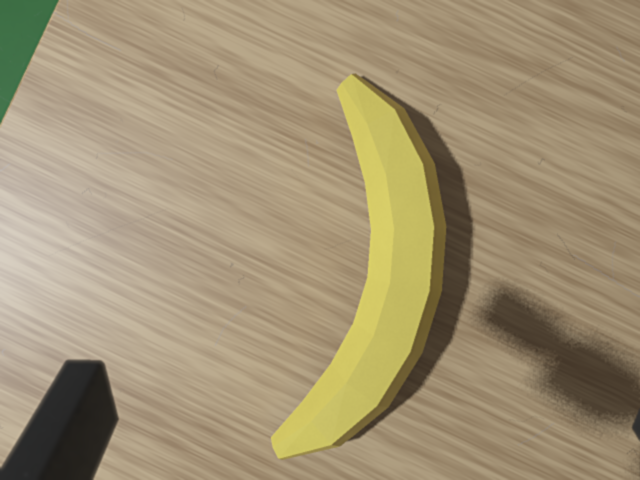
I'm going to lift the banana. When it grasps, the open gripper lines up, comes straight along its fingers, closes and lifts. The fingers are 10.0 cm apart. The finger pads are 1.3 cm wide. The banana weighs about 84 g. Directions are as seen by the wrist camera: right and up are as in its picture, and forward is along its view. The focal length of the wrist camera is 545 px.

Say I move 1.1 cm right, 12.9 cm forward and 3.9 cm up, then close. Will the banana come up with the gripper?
Yes

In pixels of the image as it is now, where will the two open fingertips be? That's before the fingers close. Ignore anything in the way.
(254, 215) and (489, 218)
